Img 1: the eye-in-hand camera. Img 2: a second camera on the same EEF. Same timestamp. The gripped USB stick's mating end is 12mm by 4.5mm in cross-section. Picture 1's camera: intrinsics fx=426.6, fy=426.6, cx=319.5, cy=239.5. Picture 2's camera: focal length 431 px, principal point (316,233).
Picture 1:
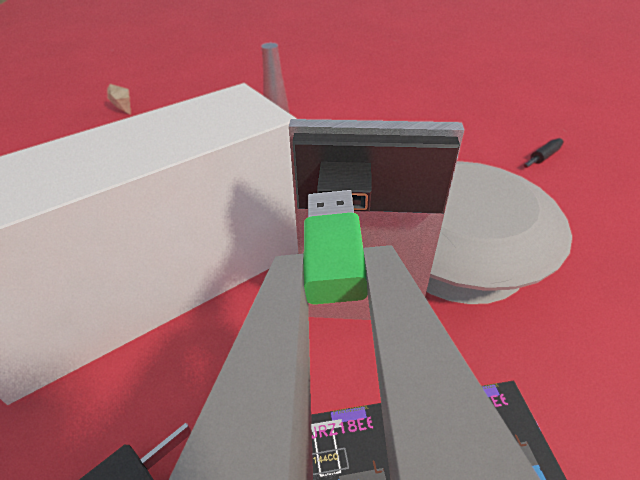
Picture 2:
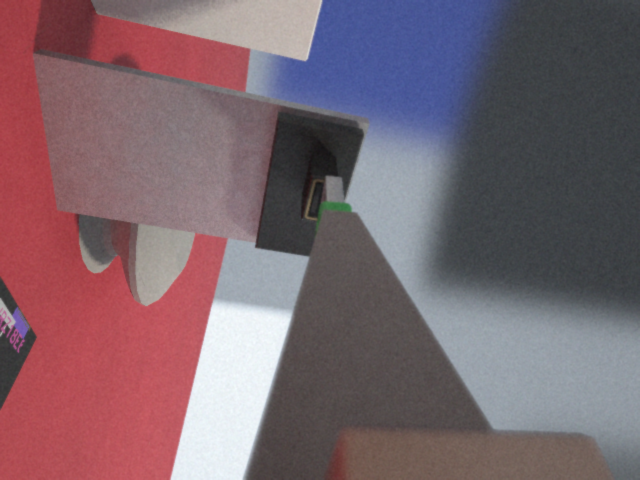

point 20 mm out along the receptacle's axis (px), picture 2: (320,243)

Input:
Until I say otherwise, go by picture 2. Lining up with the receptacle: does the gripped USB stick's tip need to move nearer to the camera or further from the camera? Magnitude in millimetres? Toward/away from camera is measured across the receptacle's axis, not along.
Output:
further, 3.0 mm

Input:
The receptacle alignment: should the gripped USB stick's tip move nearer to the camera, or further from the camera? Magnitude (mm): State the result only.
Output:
further, 3.0 mm
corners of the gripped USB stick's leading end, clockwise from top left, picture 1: (308,193), (351,189), (352,202), (310,206)
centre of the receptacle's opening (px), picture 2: (319,200)
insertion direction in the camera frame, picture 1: [0.08, -0.69, 0.72]
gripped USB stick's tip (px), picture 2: (330,194)
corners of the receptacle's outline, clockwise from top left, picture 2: (315,180), (332,184), (322,219), (306,216)

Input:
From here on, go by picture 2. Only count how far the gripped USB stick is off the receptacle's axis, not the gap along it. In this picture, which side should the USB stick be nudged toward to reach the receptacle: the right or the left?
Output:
It should be nudged toward the left.

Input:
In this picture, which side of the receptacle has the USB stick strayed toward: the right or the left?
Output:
It has strayed toward the right.
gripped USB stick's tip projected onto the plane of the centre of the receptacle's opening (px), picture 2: (330,191)

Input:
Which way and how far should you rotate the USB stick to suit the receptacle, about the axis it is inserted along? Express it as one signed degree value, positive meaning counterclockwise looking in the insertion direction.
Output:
-5°

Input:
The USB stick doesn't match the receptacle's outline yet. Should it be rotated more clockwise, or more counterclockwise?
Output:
It should be rotated more clockwise.
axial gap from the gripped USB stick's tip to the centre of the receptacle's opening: 1.6 mm
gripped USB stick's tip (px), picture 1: (330,198)
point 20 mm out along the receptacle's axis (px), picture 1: (341,250)
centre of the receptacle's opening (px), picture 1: (343,201)
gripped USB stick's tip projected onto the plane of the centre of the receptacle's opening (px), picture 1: (330,194)
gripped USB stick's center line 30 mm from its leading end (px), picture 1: (335,276)

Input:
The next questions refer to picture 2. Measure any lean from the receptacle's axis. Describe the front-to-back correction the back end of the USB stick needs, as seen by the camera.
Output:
Leaning toward the camera

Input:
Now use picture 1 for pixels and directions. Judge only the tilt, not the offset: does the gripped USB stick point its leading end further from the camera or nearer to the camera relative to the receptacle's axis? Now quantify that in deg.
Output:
further, 2°

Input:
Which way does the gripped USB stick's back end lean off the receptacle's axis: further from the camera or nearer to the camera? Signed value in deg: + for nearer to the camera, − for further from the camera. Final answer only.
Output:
2

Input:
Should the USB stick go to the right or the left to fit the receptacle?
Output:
It should go to the right.

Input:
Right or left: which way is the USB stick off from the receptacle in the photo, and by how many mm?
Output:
Left, 3.9 mm
